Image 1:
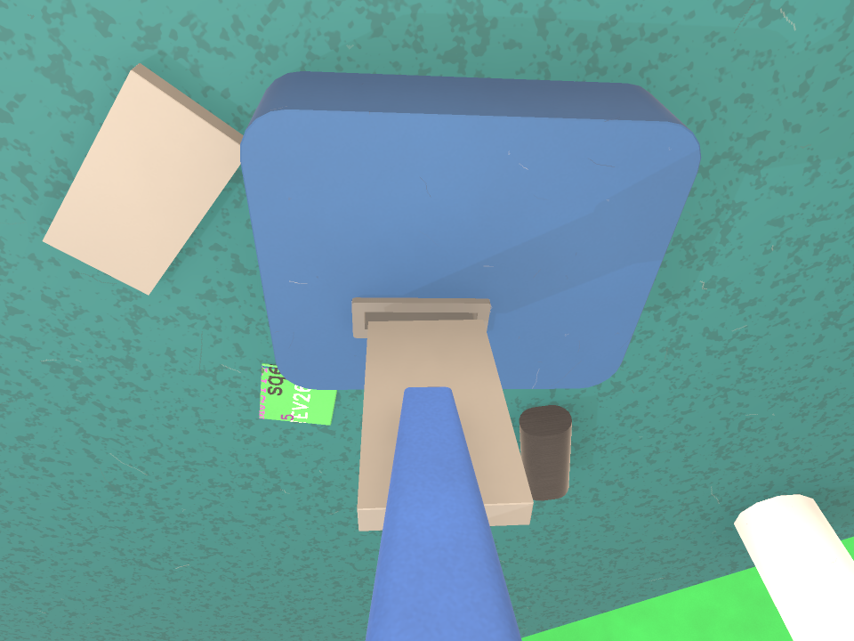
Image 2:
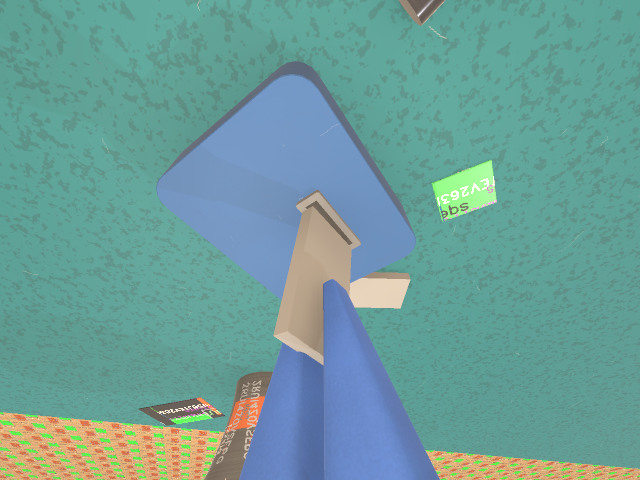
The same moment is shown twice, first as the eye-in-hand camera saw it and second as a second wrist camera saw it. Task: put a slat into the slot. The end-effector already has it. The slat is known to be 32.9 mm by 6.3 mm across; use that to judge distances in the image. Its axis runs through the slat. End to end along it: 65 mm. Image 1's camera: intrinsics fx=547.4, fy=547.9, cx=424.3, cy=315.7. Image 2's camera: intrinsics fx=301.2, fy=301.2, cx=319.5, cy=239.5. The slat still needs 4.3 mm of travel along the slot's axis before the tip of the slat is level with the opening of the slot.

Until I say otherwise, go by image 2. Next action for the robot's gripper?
Tilt the slat's tail end 7° right and 5° closer to the camera, pivoting on its tip. Shift the slat 1.1 mm right and 0.7 mm farther from the camera. Then push it straight in.
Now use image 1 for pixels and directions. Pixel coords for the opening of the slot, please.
(420, 321)
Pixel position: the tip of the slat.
(425, 329)
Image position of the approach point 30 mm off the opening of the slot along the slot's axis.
(426, 398)
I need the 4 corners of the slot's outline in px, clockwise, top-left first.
(364, 312), (477, 312), (475, 329), (364, 329)
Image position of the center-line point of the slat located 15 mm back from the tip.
(429, 360)
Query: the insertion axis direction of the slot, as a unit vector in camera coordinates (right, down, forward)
[-0.05, -0.65, 0.76]
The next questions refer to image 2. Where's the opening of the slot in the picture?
(330, 226)
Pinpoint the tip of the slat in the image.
(328, 230)
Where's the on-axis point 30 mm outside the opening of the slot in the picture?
(332, 267)
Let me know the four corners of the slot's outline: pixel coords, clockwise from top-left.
(305, 207), (316, 200), (352, 243), (342, 248)
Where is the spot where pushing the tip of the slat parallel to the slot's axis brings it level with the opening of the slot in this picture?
(327, 225)
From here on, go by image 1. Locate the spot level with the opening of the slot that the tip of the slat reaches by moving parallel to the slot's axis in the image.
(425, 319)
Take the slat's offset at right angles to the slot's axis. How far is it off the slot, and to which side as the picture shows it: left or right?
1.2 mm to the right
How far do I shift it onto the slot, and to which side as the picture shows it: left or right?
1.2 mm to the left
